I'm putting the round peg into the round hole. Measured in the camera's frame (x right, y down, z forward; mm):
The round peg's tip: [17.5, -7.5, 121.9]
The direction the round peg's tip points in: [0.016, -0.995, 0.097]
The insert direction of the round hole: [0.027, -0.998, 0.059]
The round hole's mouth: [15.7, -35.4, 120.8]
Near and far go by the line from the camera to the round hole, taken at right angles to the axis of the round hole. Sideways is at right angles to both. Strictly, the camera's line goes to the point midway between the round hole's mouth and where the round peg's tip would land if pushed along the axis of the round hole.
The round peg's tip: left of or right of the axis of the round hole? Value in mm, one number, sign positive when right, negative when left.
+2.2
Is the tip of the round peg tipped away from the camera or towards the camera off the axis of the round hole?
Away
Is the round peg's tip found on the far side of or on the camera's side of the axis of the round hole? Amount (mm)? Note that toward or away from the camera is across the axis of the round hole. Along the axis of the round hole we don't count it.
Far side, 3.1 mm
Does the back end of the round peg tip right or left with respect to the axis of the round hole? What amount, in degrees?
Right, 1°
